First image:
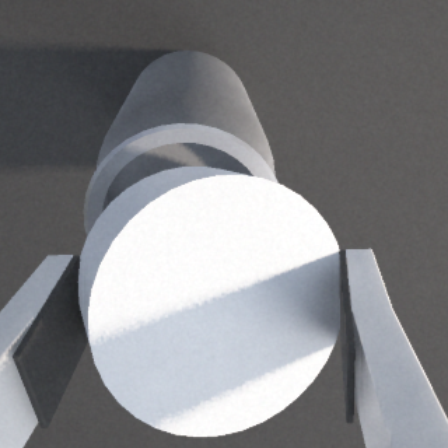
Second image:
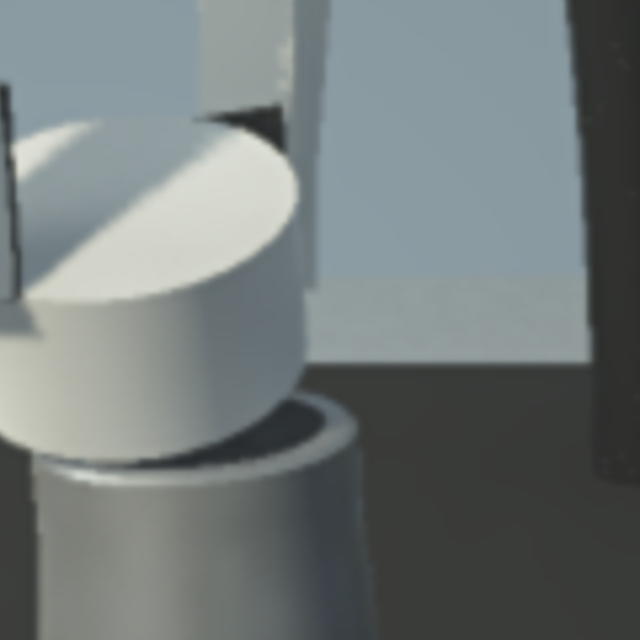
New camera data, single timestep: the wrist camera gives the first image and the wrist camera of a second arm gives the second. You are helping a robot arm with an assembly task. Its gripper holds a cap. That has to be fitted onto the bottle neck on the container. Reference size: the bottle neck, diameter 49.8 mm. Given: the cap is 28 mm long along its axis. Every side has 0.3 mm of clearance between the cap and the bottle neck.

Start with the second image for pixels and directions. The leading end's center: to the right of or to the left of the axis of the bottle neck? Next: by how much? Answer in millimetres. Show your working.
Leading end at [136, 355], bottle neck at [193, 428]
Gap along the axis ≈ 10.4 mm
Pushed straight on, it lands at [141, 420]
Its miss has a component of 50.6 px to the left
Scale that way ≈ 6.51 px/mm
Offset = 50.6 / 6.51 = 7.8 mm
=> Left, 7.8 mm
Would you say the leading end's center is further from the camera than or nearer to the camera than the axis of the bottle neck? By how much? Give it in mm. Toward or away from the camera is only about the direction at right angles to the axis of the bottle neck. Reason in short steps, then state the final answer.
The second image: leading end at [136, 355], bottle neck at [193, 428]
The first image: leading end at [194, 275], bottle neck at [187, 220]
Let g be the gap along the axis, d the offset away from the second image's camera, and s the offset to the right in the second image
s ≈ -7.8 mm
In the second image it looks 11.7 mm out along the axis: 0.96 g + 0.28 d = 11.7
In the first image it looks 2.2 mm across the axis (right is positive): -0.61 d - 0.79 s = 2.2
Solving: g = 10.3 mm, d = 6.5 mm
=> Further, 6.5 mm
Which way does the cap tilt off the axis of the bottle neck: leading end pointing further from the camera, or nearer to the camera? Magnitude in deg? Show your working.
If it were straight, the cap would be seen about 76° from end-on
It's seen about 56° from end-on
Its back end leans 76 - 56 = 20° nearer to the camera, so its leading end points further from the camera
=> Further, 20 deg
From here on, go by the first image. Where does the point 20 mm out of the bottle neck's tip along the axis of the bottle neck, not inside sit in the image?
[185, 256]
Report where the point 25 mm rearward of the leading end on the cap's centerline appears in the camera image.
[226, 303]
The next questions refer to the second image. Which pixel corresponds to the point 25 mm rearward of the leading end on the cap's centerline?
[116, 216]
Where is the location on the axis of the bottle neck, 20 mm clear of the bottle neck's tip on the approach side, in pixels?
[183, 299]
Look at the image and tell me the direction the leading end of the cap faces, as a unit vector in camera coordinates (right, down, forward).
[0.14, 0.76, 0.63]
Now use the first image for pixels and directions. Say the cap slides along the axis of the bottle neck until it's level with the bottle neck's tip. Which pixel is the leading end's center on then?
[194, 255]
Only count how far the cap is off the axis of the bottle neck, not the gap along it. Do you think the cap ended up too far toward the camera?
No
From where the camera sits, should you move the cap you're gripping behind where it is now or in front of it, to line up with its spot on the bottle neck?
In front
